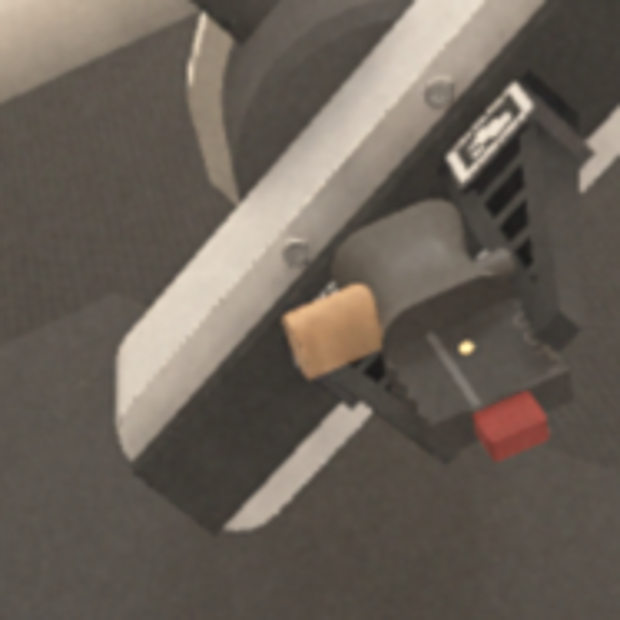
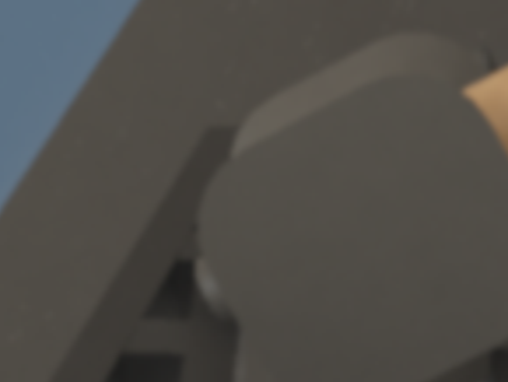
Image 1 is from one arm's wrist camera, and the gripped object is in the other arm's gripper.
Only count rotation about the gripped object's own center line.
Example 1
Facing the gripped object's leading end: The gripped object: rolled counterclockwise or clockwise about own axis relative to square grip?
Clockwise

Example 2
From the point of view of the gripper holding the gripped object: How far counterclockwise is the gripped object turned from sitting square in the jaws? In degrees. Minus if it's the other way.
30.5

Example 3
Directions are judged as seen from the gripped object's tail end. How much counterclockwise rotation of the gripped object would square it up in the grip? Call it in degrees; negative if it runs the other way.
-30.5

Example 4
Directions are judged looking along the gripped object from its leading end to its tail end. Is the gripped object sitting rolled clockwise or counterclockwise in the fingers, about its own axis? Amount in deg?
30.5° clockwise
